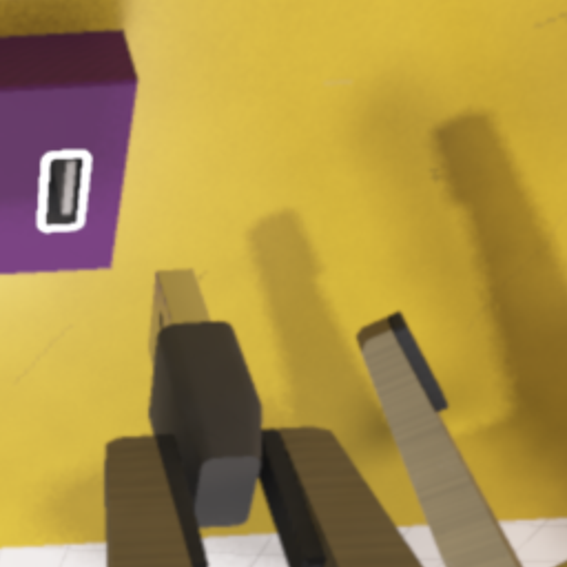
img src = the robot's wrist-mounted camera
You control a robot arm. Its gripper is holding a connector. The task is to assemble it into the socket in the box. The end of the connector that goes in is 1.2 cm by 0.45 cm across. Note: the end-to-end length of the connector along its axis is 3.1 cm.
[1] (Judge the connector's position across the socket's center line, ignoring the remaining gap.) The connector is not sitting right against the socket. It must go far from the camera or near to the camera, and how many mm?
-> Far from the camera, by 6.3 mm.
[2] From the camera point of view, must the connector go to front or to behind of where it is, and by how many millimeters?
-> To behind, 6.3 mm
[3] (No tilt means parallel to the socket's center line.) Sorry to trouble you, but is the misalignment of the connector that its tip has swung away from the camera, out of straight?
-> Yes
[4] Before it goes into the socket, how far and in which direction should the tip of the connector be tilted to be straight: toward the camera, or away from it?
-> 8.2° toward the camera
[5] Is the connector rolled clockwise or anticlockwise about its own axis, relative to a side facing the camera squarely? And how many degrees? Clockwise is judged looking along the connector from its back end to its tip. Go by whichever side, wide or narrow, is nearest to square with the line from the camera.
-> 18.4° clockwise
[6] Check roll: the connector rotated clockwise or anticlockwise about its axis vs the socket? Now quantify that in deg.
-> 1.8° anticlockwise
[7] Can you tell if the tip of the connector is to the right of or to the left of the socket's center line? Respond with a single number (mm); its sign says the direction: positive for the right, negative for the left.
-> 10.2
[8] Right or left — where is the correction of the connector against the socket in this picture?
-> Left
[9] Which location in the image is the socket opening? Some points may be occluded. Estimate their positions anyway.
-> (63, 192)
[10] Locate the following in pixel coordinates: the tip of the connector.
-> (169, 309)
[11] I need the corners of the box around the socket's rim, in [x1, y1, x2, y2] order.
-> [43, 155, 84, 226]
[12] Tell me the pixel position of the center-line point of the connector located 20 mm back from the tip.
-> (202, 418)
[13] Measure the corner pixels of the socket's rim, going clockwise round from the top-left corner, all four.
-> (48, 157), (84, 155), (77, 224), (43, 226)
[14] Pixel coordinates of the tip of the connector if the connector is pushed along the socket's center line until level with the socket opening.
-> (124, 139)
